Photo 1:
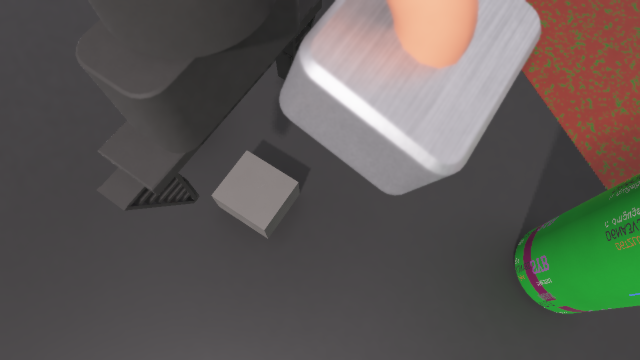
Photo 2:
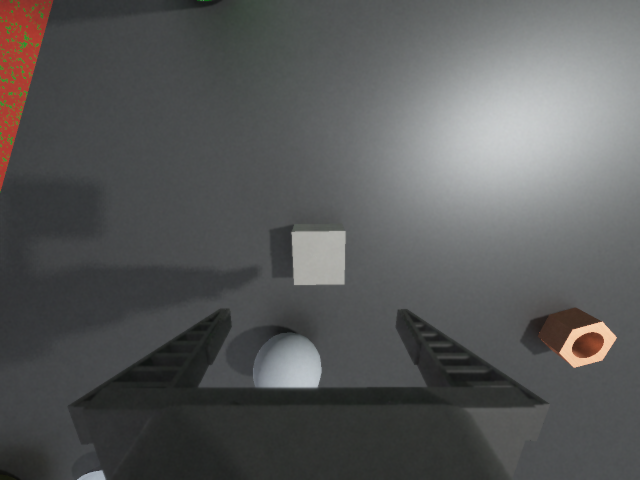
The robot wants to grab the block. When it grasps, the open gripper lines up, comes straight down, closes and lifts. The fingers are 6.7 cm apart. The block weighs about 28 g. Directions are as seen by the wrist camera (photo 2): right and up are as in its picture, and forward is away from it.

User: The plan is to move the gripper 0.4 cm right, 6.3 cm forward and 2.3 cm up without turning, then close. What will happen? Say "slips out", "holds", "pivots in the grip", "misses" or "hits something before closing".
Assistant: misses

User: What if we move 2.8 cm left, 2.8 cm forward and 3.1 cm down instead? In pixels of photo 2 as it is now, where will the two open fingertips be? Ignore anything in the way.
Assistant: (197, 359) and (326, 359)

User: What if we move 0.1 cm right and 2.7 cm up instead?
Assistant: (234, 250) and (399, 251)
